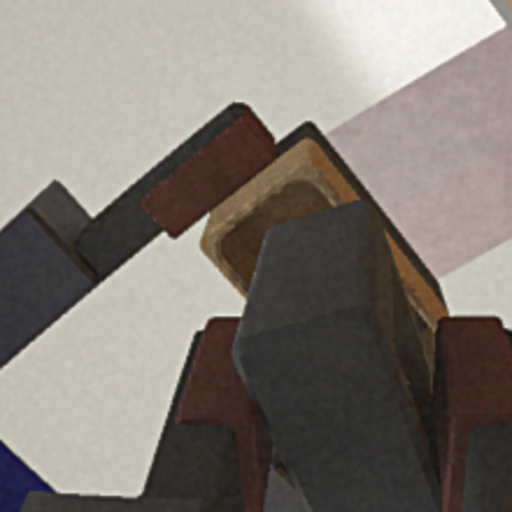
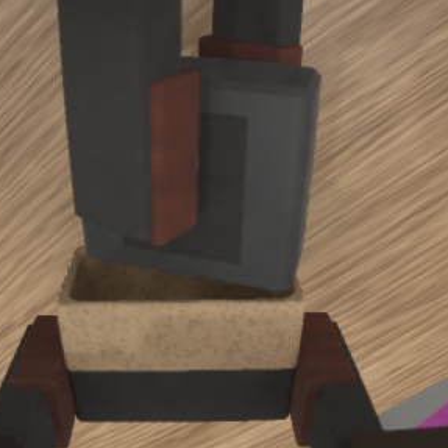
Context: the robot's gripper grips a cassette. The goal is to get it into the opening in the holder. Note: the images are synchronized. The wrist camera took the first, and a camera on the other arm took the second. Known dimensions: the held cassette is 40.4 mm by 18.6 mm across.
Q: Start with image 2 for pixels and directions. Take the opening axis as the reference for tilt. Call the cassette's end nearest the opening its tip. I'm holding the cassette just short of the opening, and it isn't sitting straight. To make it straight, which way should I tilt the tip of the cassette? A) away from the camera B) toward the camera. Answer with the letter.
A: B

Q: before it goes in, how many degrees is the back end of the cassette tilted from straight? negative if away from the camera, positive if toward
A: +5°

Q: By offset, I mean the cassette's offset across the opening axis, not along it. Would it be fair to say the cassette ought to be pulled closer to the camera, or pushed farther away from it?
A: pulled

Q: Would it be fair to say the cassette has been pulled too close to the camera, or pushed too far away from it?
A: pushed

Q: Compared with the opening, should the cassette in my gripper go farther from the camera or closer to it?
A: It should go closer to the camera.

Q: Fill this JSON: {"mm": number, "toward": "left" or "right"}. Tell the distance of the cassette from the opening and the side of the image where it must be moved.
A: {"mm": 3, "toward": "left"}

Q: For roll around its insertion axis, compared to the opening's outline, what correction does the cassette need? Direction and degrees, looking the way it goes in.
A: Counterclockwise 18°

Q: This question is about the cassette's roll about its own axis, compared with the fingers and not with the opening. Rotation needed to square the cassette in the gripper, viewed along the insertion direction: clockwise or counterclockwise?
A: Clockwise
